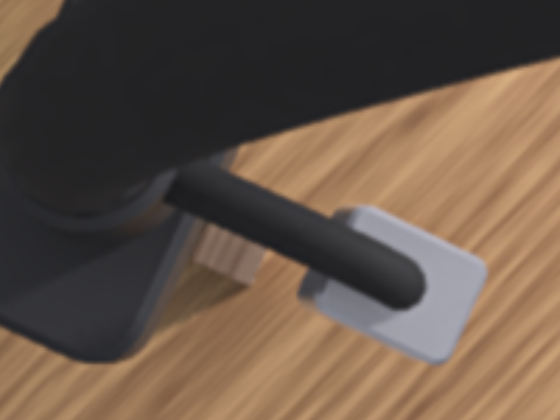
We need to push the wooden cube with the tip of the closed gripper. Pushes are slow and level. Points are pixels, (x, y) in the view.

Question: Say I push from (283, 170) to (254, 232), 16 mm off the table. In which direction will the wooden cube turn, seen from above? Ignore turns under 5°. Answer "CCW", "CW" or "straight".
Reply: CW
